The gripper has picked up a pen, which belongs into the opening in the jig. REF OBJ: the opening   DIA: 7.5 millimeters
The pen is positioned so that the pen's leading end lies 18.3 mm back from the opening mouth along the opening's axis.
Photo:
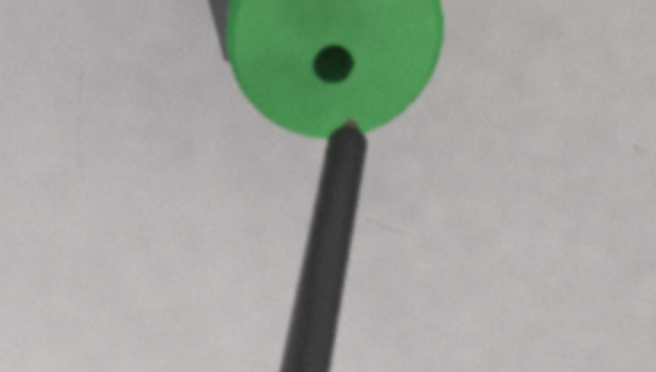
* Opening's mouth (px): (333, 65)
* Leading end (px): (352, 117)
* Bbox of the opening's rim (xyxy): [313, 45, 353, 84]
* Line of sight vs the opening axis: 27°
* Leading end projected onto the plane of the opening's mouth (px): (347, 65)
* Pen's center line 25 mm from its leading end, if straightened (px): (359, 200)
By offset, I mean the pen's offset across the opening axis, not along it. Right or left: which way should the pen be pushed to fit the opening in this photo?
It should be pushed to the left.
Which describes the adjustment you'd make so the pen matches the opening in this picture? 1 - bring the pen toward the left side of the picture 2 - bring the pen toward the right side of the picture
1
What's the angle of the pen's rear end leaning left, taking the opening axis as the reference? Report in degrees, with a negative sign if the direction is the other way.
+8
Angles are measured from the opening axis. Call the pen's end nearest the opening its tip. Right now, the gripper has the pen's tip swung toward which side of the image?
Right
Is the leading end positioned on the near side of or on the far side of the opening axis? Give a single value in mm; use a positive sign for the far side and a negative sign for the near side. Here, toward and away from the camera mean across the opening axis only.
0
